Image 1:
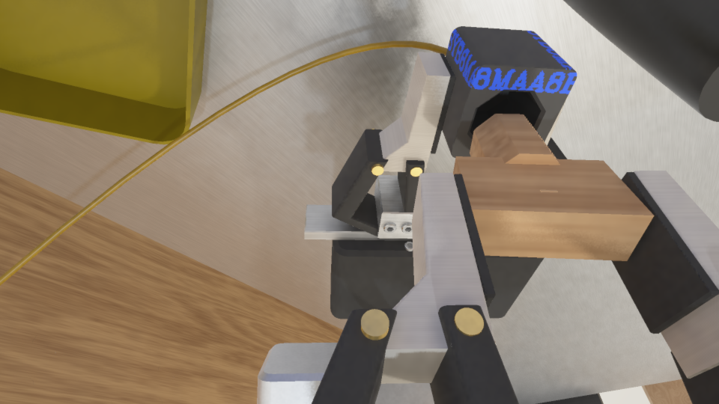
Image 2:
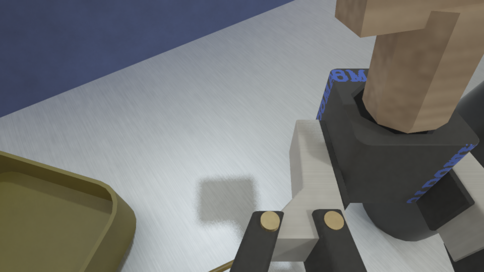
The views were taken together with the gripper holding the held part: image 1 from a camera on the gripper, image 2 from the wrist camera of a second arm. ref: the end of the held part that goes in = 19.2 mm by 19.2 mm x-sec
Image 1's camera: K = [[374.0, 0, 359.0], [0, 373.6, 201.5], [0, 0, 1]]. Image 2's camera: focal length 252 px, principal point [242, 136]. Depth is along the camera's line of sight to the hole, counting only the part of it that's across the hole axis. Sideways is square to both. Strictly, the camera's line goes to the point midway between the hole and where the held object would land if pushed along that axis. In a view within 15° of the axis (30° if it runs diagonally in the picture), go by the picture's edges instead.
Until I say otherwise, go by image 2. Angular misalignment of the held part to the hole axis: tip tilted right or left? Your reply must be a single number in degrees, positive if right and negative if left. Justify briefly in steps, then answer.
Tip at [402, 111]
20 mm back along its center line: [430, 35]
If it were straight, that would be at [448, 40]
The difference has a component of 18.5 px left
At about 5.46 px/mm, that's 18.5 / 5.46 = 3.4 mm
Its back end leans asin(3.4 / 20) = 10° that way, so its tip points right
=> 10
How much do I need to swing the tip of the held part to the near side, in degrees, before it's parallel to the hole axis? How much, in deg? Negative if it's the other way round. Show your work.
Tip at [402, 111]
20 mm back along its center line: [430, 35]
If it were straight, that would be at [448, 40]
The difference has a component of 0.8 px to the far side
At about 2.09 px/mm, that's 0.8 / 2.09 = 0.4 mm
Its back end leans asin(0.4 / 20) = 1° that way, so its tip points to the near side
=> -1
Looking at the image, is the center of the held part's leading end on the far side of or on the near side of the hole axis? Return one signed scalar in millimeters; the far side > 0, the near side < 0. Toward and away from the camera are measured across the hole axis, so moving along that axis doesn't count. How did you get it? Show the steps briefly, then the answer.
Image 2: tip at [402, 111], hole at [395, 104]
Image 1: tip at [500, 138], hole at [505, 122]
Let g be the gap along the axis, d the offset away from image 2's camera, and s the offset to the right in image 2
s ≈ 2.4 mm
In image 2 it looks -1.0 mm out along the axis: 0.83 g + 0.56 d - 0.01 s = -1.0
In image 1 it looks -3.8 mm across the axis (right is positive): 0.99 d + 0.13 s = -3.8
Solving: g = 1.6 mm, d = -4.2 mm
=> -4.2
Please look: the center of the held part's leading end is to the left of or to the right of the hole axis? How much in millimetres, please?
2.4 mm right
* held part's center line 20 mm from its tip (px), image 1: [517, 170]
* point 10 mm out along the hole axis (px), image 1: [517, 141]
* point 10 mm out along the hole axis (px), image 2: [413, 74]
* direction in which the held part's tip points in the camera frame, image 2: [0.12, 0.75, 0.65]
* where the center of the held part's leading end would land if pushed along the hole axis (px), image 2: [399, 116]
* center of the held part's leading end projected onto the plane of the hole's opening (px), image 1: [498, 135]
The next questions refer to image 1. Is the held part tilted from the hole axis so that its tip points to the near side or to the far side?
far side
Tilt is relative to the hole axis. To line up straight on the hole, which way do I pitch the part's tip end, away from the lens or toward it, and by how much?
Toward the lens, 10°
